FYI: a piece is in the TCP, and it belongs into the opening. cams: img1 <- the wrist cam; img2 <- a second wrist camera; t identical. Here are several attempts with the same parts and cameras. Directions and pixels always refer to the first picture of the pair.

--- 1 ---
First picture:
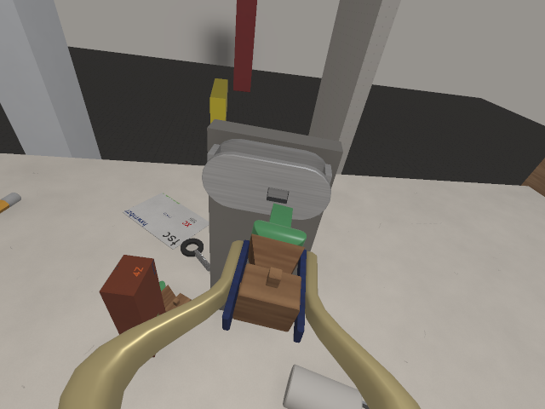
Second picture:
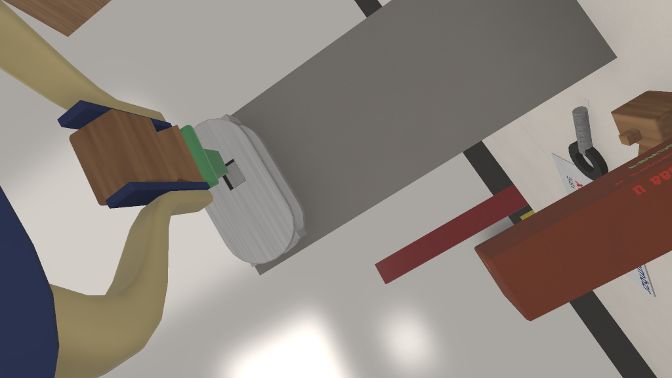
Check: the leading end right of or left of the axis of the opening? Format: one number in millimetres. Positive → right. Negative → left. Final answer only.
3
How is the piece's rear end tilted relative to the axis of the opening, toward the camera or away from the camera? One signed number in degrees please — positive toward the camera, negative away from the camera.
-1
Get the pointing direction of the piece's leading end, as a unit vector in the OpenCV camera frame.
[0.13, -0.61, 0.78]

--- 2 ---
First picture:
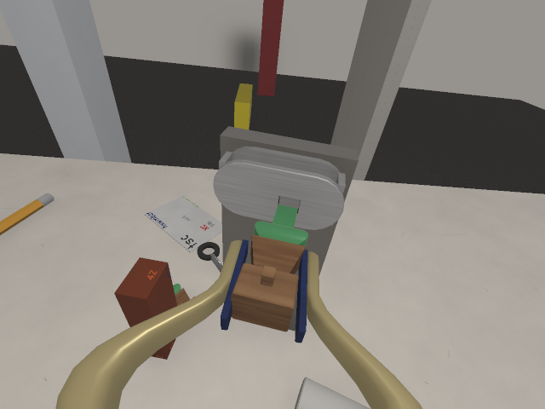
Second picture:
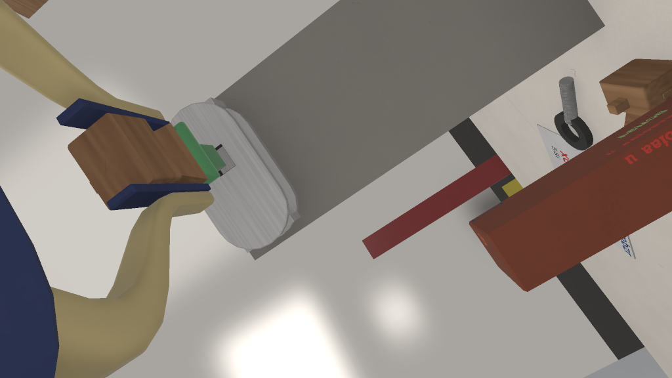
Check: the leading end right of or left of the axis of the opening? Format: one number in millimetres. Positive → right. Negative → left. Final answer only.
0
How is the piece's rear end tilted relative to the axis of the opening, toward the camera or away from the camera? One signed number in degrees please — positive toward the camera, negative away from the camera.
0
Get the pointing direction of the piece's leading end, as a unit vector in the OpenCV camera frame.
[0.20, -0.60, 0.78]

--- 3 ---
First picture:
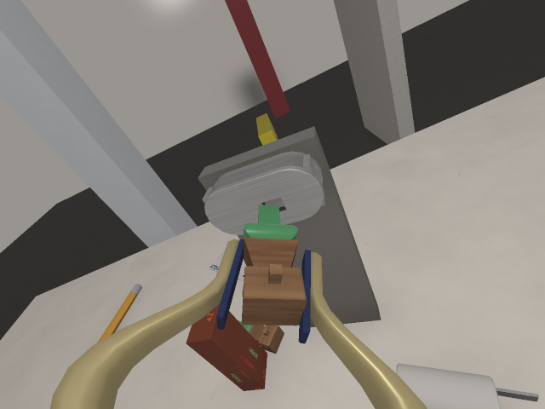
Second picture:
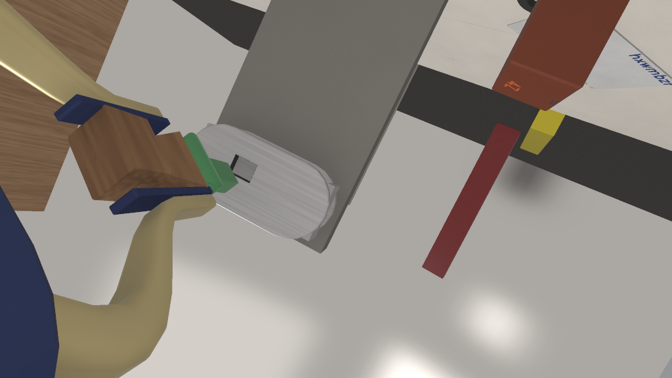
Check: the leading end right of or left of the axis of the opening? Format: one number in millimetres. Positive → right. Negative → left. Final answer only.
-2
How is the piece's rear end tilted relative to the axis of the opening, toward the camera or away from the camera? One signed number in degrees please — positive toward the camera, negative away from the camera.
3
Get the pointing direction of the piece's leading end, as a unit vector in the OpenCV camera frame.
[-0.04, -0.60, 0.80]

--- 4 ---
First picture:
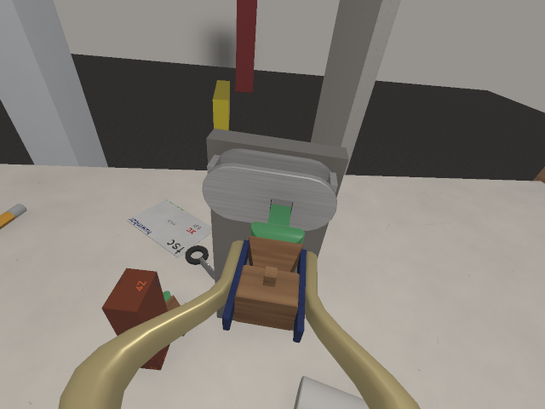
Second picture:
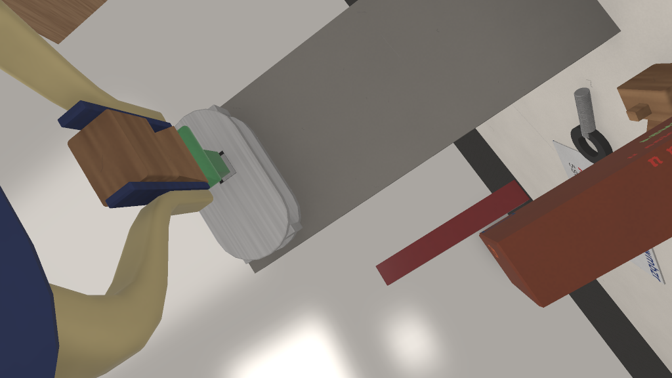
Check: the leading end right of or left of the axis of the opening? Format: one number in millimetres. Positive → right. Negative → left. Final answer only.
0
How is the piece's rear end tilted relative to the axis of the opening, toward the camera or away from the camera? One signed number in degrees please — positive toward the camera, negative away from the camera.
0
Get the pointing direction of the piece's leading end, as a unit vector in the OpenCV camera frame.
[0.12, -0.61, 0.78]

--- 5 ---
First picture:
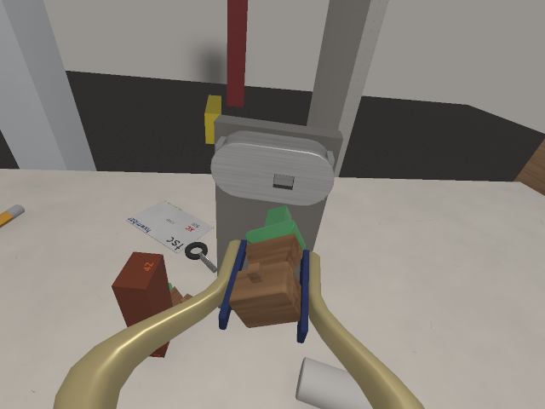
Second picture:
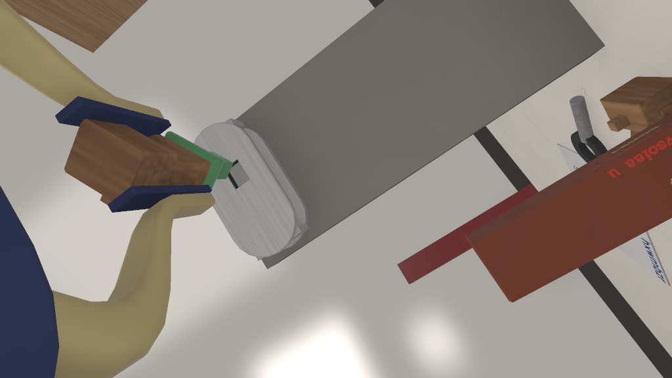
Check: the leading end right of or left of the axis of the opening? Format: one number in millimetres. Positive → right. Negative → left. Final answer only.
0
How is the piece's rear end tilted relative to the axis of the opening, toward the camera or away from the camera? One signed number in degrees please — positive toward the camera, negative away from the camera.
0
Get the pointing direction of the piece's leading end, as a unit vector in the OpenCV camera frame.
[0.11, -0.57, 0.82]
